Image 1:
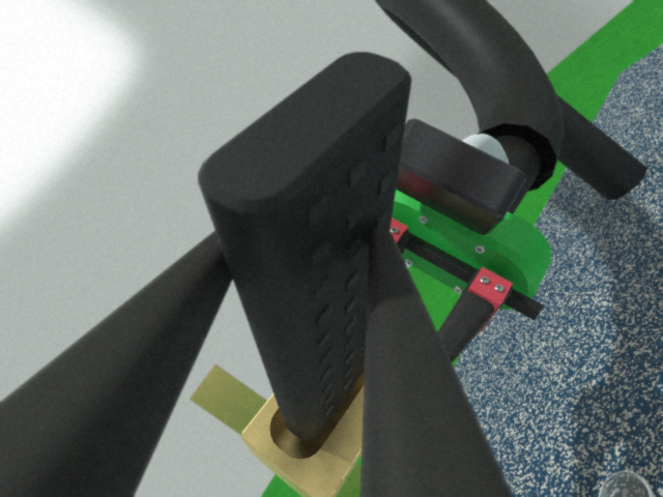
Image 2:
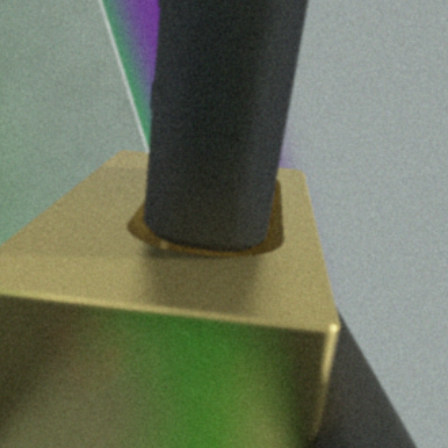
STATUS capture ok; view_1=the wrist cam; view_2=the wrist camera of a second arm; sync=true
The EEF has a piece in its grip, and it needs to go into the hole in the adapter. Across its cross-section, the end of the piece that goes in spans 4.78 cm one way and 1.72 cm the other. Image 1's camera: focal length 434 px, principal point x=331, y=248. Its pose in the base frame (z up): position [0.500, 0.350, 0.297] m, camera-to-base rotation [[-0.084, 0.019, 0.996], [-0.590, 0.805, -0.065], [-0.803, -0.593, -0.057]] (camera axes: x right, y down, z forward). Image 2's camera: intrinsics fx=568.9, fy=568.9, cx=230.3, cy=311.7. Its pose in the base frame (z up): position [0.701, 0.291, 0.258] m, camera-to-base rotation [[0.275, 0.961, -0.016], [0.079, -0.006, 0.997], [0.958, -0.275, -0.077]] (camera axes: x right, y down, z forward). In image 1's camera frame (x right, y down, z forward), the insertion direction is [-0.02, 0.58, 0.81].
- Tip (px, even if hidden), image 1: x=329, y=385
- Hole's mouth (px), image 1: x=323, y=394
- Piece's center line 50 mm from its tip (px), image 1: x=326, y=332
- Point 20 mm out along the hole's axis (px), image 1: x=323, y=377
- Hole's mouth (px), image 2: x=216, y=199
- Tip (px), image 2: x=214, y=203
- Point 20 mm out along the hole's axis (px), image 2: x=227, y=75
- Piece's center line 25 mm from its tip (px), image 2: x=236, y=38
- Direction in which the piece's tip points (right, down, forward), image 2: [-0.14, 0.89, 0.44]
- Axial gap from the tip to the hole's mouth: 0.5 mm
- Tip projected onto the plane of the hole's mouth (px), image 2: x=214, y=206
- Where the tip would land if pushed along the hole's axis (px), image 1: x=329, y=386

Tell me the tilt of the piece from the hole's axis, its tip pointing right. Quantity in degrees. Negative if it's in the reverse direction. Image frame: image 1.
2

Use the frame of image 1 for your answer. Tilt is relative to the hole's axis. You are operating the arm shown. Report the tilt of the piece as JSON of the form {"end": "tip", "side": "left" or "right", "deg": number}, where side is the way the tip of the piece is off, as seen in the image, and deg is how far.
{"end": "tip", "side": "right", "deg": 2}

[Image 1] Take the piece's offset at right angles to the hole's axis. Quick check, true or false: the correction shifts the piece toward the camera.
True

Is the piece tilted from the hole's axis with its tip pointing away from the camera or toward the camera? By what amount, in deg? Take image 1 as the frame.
Toward, 1 degree

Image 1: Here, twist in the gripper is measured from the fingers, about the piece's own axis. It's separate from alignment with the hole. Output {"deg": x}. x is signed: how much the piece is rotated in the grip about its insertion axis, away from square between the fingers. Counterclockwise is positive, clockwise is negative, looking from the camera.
{"deg": -30}

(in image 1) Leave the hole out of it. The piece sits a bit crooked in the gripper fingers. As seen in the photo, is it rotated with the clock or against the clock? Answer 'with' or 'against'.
with
